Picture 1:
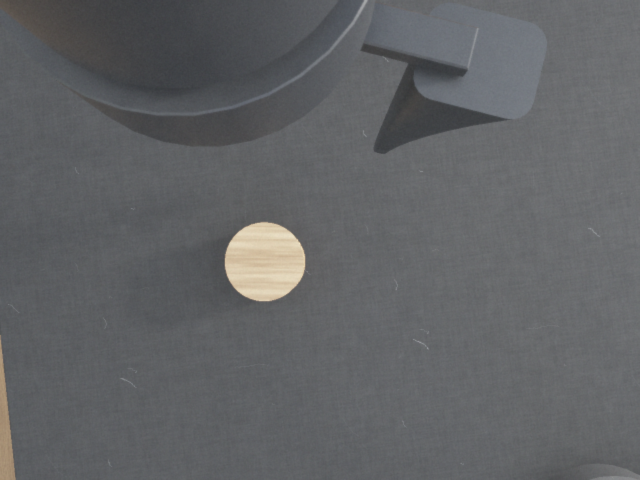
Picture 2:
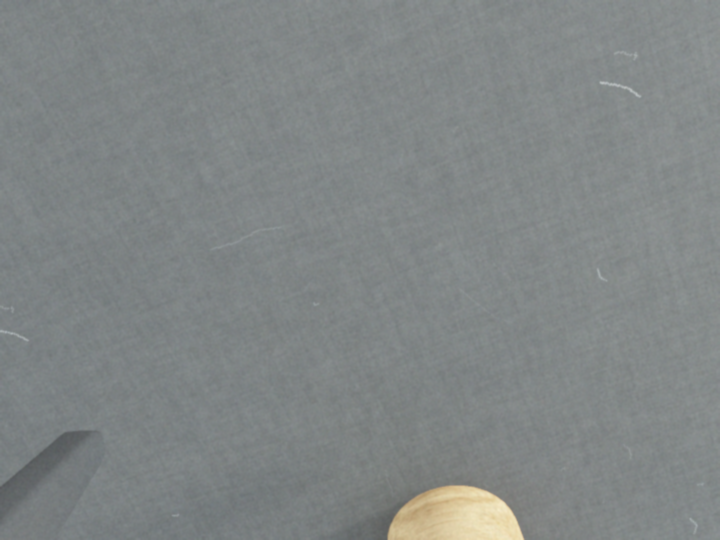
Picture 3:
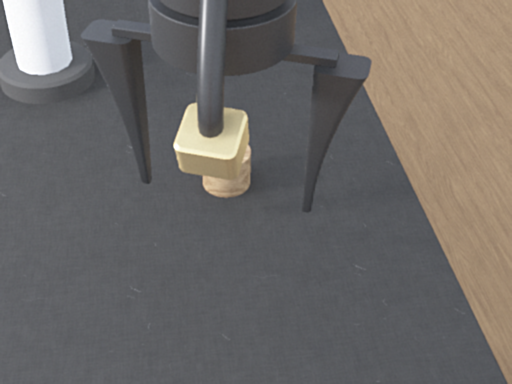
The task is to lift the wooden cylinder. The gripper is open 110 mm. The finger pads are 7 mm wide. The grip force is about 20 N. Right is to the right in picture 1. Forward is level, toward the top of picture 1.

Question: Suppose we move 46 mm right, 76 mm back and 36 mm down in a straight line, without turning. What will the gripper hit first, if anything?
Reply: The wooden cylinder
